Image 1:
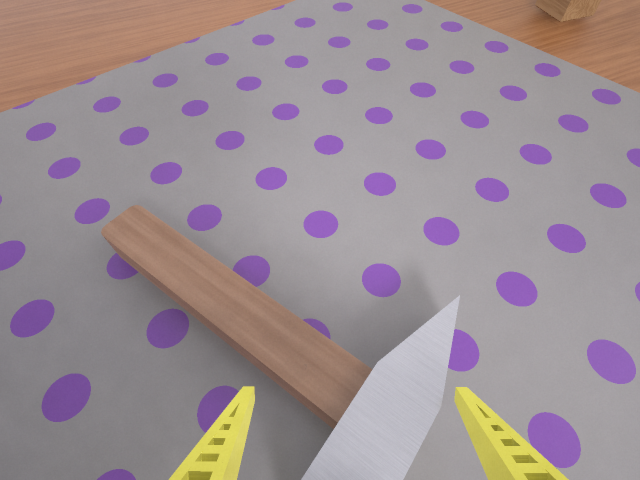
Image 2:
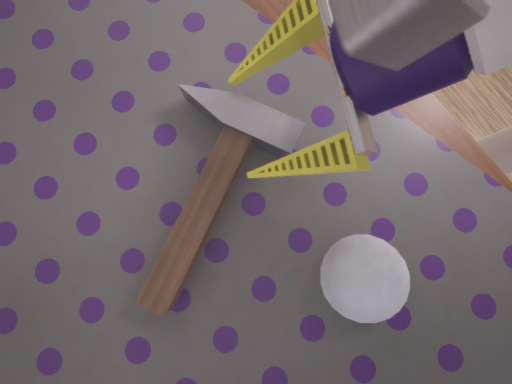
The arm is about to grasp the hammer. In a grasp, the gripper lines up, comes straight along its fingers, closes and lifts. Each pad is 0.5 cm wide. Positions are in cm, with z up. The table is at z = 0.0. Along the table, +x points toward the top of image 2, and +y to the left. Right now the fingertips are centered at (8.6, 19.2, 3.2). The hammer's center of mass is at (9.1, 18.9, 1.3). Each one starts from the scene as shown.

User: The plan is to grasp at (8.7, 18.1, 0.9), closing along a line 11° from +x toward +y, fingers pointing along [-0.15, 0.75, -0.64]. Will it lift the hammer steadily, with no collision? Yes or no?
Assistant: Yes

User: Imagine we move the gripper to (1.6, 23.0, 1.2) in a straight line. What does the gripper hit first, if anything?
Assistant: The hammer

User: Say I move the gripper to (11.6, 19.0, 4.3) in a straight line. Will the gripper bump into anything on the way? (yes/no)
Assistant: no
